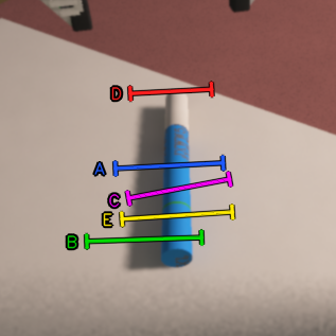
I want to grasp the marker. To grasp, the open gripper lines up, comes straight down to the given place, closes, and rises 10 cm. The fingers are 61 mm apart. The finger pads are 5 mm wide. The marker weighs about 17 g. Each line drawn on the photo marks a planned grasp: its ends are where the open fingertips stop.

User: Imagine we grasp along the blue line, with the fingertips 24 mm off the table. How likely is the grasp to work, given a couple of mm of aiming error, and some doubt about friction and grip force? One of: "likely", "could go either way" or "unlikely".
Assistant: unlikely
